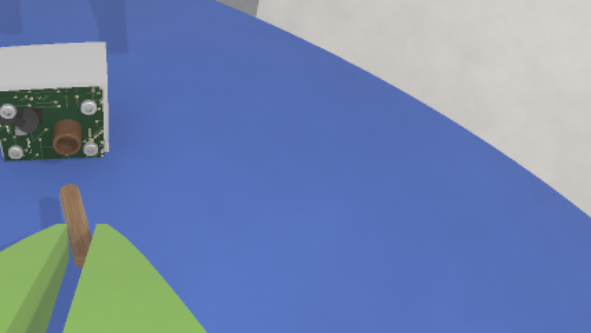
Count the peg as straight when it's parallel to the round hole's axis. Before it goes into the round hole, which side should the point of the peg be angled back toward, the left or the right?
It should be angled back toward the right.
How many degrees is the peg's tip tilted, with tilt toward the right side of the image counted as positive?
-10°
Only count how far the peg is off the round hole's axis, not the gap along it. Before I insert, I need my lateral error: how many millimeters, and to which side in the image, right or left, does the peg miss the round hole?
1.4 mm, right
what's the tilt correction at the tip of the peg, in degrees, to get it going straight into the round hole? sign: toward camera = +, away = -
+7°
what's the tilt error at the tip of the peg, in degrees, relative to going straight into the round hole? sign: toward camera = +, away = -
-7°
